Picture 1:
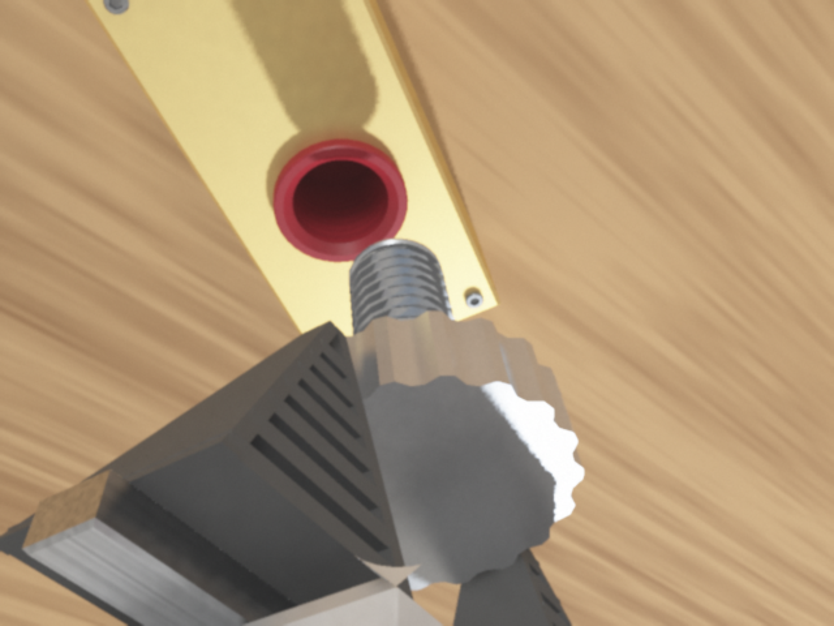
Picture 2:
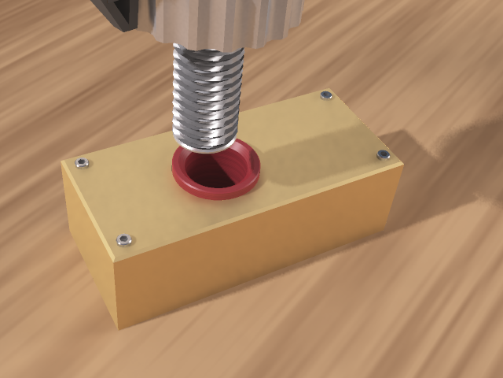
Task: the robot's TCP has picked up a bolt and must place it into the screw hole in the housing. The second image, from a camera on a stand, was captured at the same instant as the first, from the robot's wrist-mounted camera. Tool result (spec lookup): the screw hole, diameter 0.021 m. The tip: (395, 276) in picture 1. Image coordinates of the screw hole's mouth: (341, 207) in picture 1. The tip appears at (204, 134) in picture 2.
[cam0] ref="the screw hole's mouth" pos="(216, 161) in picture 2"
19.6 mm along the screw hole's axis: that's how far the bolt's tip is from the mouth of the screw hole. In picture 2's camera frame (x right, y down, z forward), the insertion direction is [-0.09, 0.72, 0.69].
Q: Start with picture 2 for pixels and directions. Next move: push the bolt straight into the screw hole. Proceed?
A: No. Shift the bolt 4.3 mm to the right and 10.0 mm further from the camera. Then slide it straight in.
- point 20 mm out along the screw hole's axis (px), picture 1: (348, 258)
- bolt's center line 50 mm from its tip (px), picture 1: (422, 454)
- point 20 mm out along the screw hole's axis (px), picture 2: (219, 113)
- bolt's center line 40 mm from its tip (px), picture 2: (210, 14)
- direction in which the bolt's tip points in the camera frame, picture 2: [-0.08, 0.74, 0.67]
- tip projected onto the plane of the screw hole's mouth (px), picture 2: (202, 181)
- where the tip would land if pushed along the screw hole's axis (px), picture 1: (385, 225)
